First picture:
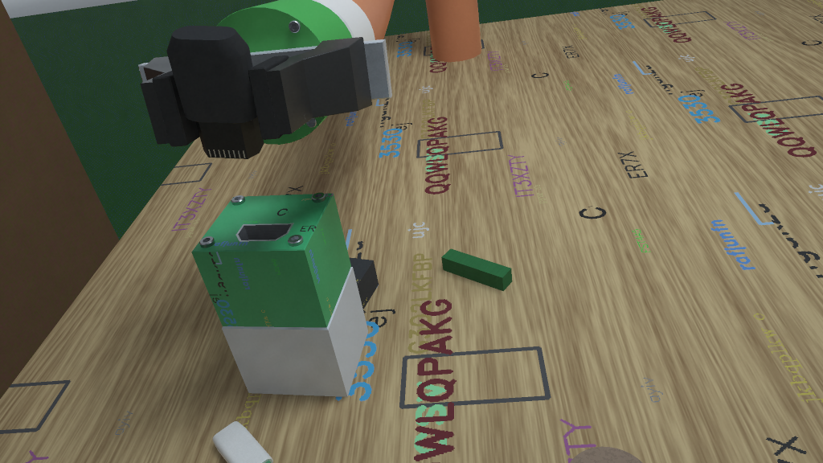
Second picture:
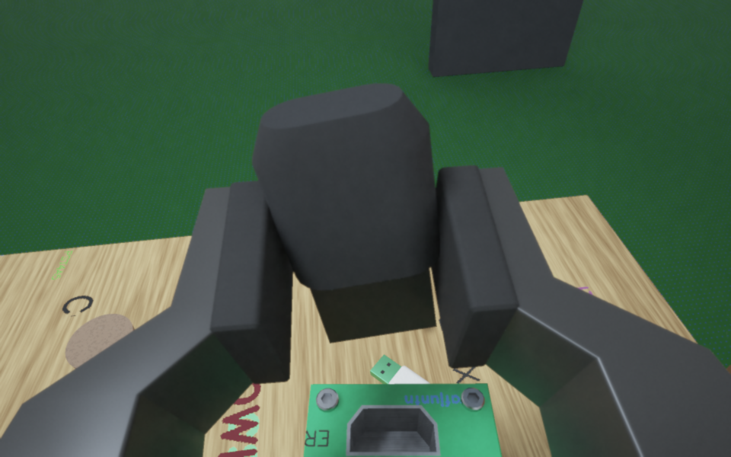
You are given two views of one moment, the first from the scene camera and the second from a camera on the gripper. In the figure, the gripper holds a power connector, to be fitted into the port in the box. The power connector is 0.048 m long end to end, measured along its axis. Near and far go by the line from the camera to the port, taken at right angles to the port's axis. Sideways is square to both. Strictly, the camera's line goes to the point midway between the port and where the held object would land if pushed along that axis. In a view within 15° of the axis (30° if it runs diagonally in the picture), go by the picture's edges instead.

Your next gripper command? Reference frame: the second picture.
Swing the power connector's rear end 9° right and 6° closer to the camera, pivoting on its bottom. Turn it 4° clockwise, as seen from its rear end. Shift the power connector 3.0 mm right and 7.0 mm closer to the camera. Then guide it straight in.

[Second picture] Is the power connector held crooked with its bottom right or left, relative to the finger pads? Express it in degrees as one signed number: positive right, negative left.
7
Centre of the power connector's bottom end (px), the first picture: [232, 150]
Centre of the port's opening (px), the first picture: [262, 232]
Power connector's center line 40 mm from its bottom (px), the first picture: [209, 55]
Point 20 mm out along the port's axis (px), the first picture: [250, 193]
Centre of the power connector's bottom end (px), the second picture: [380, 315]
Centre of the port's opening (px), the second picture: [392, 429]
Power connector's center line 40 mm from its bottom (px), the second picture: [342, 152]
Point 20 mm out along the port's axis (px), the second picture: [393, 397]
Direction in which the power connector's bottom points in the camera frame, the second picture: [0.18, 0.78, 0.61]
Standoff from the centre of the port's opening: 44.1 mm
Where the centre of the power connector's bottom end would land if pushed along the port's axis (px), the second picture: [381, 403]
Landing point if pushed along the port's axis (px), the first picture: [262, 241]

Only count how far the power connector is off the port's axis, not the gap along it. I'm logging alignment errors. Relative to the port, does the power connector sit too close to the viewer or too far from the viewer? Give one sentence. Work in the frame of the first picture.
It sits too close to the viewer.

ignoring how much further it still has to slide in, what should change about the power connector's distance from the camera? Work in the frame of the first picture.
make it farther
